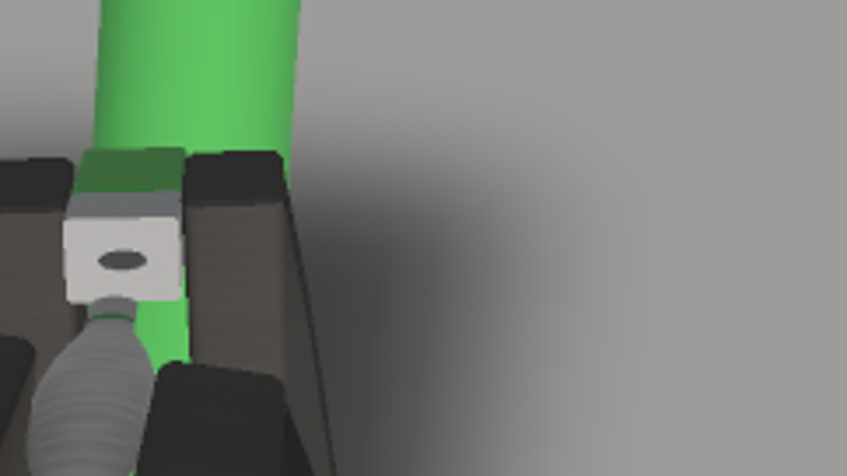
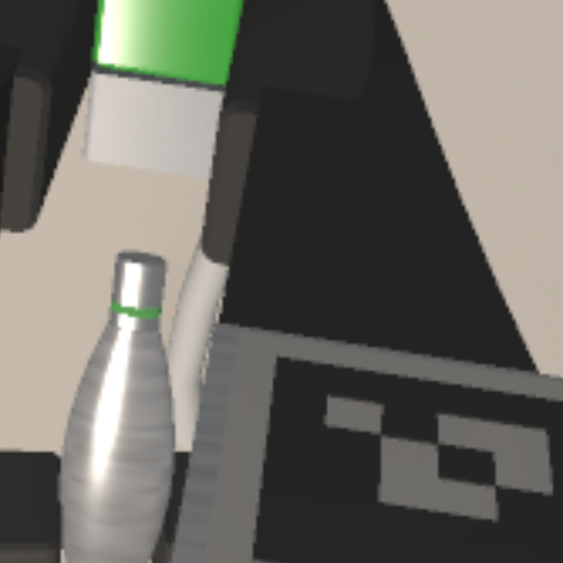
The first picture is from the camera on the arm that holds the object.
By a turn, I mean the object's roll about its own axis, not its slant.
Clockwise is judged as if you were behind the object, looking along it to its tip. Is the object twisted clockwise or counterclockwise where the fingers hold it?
counterclockwise
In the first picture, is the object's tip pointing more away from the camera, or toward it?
away
